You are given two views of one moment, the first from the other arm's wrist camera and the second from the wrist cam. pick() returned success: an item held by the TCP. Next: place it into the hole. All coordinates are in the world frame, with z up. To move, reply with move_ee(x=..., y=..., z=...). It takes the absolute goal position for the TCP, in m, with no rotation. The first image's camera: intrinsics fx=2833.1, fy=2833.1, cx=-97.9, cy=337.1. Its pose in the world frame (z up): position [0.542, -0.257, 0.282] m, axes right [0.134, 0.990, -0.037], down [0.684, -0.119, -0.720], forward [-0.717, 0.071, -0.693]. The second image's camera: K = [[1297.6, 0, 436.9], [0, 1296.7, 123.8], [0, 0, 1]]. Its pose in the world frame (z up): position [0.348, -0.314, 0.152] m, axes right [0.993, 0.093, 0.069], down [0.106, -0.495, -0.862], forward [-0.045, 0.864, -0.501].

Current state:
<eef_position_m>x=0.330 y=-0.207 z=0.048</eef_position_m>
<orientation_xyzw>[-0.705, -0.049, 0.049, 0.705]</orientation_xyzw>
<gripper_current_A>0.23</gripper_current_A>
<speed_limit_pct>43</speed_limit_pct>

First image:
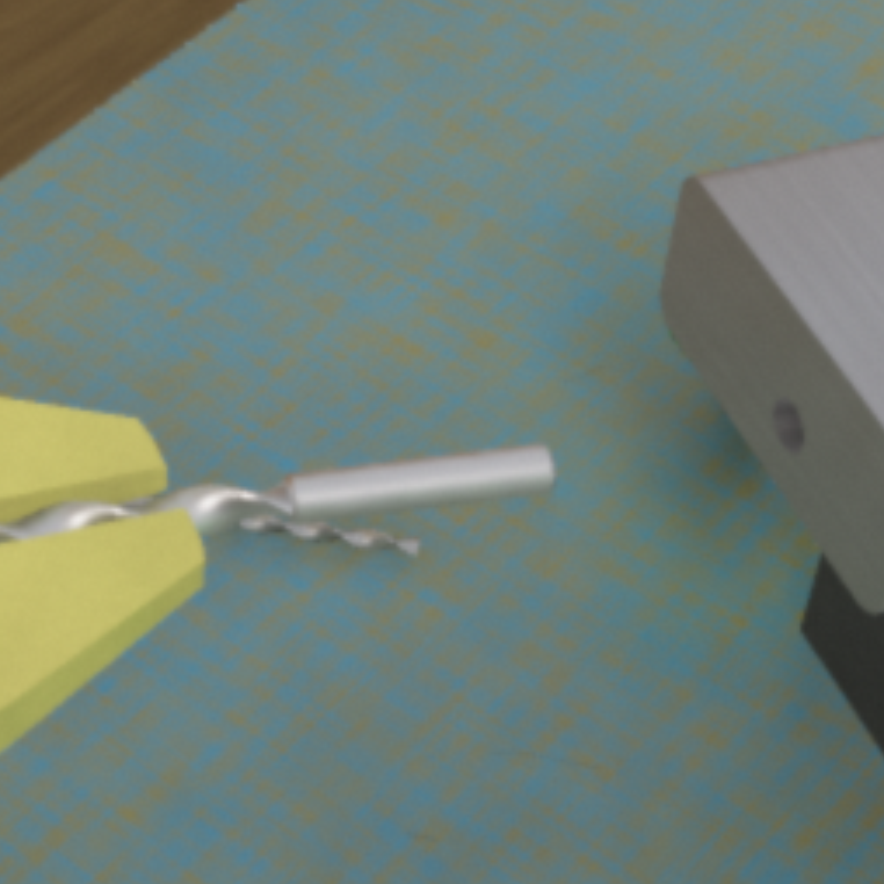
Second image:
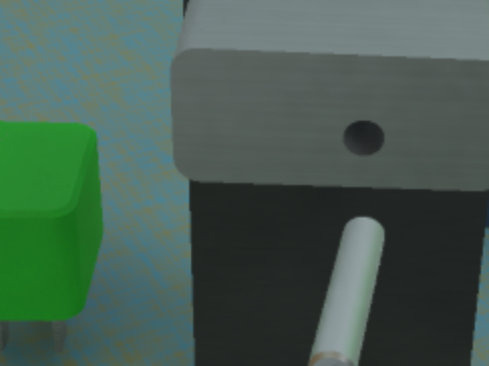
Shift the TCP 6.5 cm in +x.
move_ee(x=0.395, y=-0.207, z=0.048)
